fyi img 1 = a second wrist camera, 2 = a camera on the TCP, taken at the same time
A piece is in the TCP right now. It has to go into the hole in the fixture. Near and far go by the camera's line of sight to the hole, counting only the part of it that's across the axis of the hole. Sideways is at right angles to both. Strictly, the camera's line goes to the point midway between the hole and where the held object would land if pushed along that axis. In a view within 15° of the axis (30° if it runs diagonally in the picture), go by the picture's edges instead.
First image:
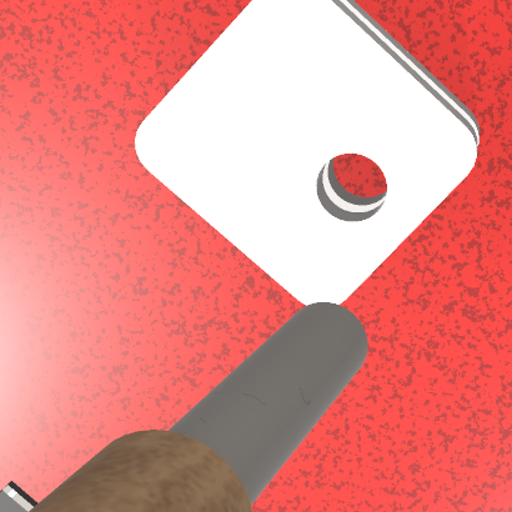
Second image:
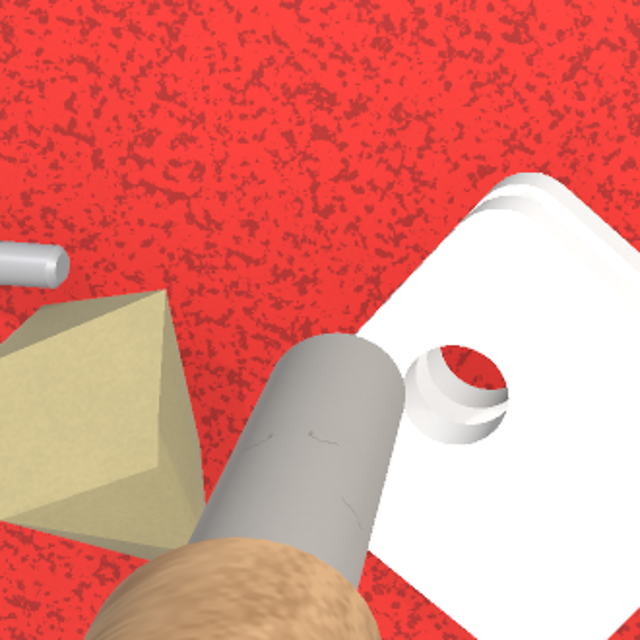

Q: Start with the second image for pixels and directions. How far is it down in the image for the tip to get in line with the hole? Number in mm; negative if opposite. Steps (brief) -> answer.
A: Tip at [337, 393], hole at [455, 395]
Gap along the axis ≈ 42.8 mm
Pushed straight in, it lands at [435, 278]
Its miss has a component of 117.1 px up in the image
Scale that way ≈ 6.98 px/mm
Offset = 117.1 / 6.98 = 16.8 mm
Answer: 16.8

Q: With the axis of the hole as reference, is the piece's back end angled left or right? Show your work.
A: Tip at [337, 393]
50 mm back along its center line: [253, 619]
If it were straight, that would be at [145, 619]
The difference has a component of 104.8 px right
At about 12.63 px/mm, that's 104.8 / 12.63 = 8.3 mm
Its back end leans asin(8.3 / 50) = 10° that way, so its tip points left
Answer: Right

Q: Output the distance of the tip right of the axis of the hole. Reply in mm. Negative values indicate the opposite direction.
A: -1.7

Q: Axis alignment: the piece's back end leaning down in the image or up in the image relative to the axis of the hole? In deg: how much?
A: 1° down
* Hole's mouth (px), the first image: [351, 187]
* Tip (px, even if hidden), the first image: [328, 340]
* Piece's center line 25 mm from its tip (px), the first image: [272, 400]
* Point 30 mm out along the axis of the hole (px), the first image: [327, 226]
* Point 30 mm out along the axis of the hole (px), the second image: [395, 486]
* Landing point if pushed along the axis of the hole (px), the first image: [362, 265]
